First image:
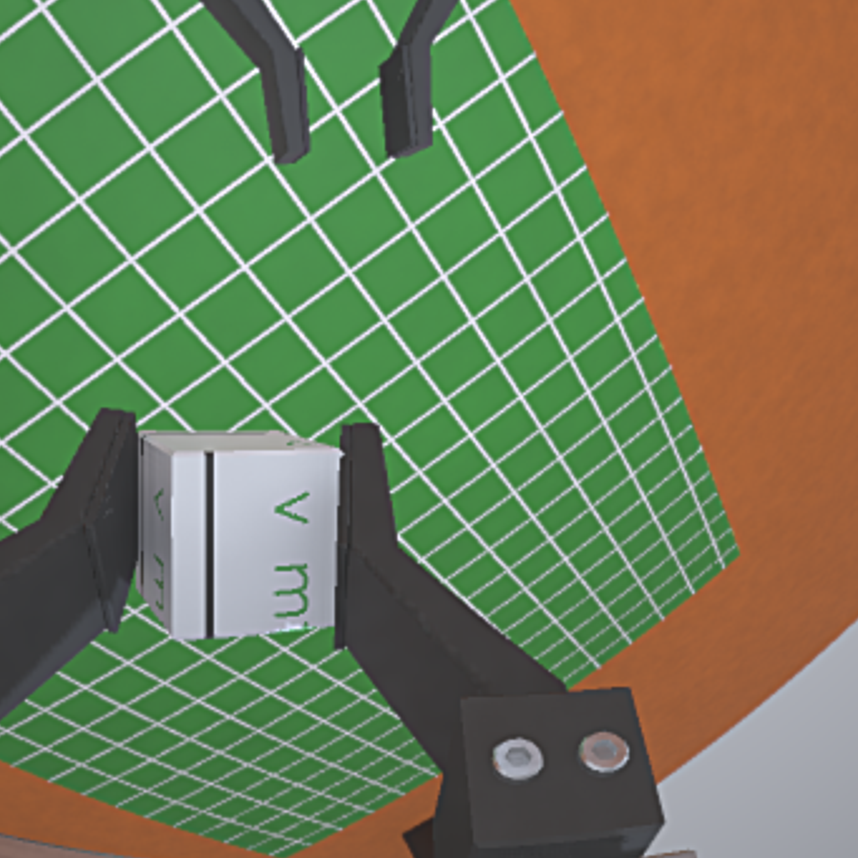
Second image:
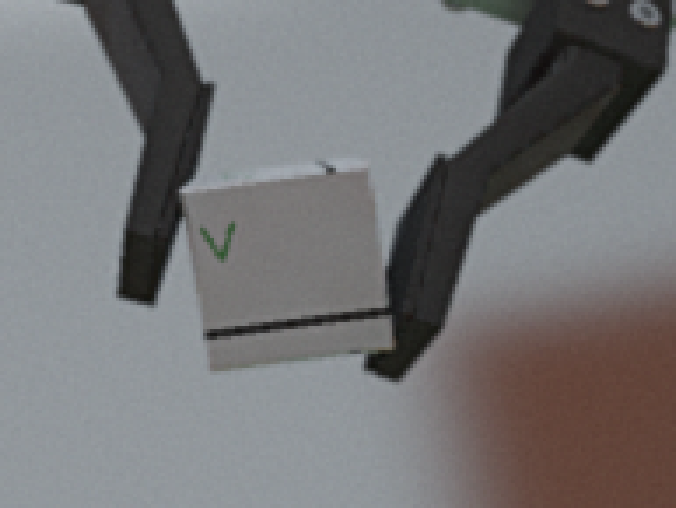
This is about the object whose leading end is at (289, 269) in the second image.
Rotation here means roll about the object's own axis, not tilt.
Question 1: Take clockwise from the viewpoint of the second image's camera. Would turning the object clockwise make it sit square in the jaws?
Yes
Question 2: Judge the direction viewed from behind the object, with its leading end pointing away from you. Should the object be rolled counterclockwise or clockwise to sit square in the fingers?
Counterclockwise
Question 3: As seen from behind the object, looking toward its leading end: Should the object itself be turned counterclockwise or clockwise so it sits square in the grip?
Counterclockwise
